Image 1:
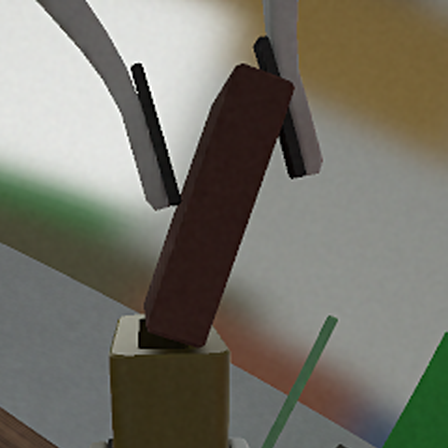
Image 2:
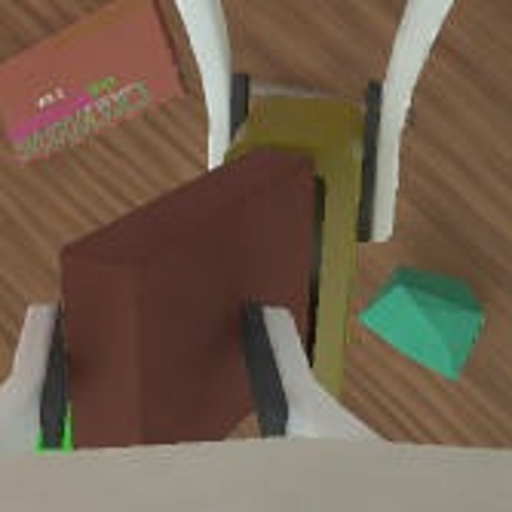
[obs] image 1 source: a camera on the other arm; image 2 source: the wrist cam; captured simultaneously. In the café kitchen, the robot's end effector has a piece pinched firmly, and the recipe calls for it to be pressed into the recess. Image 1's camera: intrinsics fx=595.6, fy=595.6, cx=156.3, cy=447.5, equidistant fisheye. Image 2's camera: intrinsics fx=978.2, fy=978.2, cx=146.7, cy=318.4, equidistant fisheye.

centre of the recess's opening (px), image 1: (166, 330)
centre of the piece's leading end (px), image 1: (169, 325)
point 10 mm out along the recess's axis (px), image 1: (165, 275)
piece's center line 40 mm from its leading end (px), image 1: (243, 109)
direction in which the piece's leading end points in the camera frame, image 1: [-0.31, 0.89, 0.32]
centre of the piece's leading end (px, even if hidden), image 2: (281, 257)
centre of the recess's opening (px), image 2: (284, 280)
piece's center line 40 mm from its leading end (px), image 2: (115, 381)
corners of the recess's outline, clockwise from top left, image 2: (252, 169), (327, 175), (311, 383), (244, 376)
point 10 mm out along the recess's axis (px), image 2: (276, 309)
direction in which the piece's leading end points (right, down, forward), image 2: [0.54, -0.37, 0.75]
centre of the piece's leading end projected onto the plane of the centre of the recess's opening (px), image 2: (283, 253)
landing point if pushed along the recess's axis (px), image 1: (169, 335)
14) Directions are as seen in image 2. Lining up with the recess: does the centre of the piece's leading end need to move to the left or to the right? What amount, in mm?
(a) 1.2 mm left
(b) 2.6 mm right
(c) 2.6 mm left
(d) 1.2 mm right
d
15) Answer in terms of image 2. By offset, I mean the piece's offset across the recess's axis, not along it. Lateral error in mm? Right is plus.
-1.2 mm
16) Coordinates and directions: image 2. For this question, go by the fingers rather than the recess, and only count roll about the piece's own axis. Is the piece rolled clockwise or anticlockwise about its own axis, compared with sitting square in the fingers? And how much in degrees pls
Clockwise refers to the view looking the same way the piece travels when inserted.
anticlockwise, 3°
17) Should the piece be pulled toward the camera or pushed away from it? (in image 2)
pushed
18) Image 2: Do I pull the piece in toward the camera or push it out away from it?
Push it out away from the camera, 4.0 mm.
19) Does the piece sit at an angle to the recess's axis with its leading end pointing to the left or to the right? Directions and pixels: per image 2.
right
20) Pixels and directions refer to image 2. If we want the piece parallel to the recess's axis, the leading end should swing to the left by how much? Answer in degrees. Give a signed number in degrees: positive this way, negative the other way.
19
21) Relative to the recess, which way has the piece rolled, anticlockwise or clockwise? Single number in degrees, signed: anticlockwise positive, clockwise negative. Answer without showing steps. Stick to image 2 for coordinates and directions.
1
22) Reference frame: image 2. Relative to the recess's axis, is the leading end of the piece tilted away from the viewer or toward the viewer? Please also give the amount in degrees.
toward, 5°
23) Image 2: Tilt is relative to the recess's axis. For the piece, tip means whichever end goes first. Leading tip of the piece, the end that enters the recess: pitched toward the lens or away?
Toward the lens
